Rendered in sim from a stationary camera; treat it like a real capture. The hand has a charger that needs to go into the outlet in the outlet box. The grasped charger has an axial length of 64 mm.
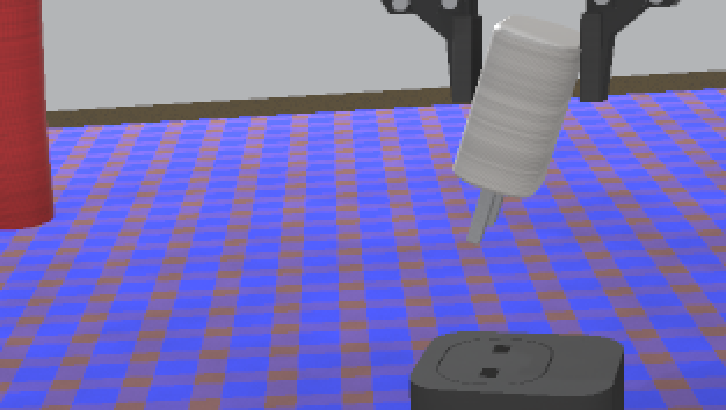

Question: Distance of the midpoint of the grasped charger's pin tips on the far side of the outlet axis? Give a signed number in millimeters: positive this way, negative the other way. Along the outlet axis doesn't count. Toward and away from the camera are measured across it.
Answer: -1.0
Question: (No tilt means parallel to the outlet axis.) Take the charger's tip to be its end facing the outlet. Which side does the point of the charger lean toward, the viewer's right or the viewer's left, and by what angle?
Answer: The viewer's left, 17°
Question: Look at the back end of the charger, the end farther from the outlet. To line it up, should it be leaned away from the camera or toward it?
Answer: Away
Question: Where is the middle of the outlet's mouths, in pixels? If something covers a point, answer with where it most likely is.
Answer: (495, 360)
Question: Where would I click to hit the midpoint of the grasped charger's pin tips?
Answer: (481, 232)
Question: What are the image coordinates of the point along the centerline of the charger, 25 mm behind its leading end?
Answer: (504, 156)
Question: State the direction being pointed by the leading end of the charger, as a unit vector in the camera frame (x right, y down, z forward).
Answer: [-0.22, 0.90, 0.39]
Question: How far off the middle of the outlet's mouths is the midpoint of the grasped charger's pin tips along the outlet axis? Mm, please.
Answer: 42.7 mm
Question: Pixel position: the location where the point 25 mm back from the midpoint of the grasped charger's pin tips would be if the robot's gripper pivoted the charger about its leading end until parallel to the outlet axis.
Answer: (479, 152)
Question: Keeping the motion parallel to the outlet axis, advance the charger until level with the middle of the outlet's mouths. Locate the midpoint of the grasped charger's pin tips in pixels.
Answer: (484, 362)
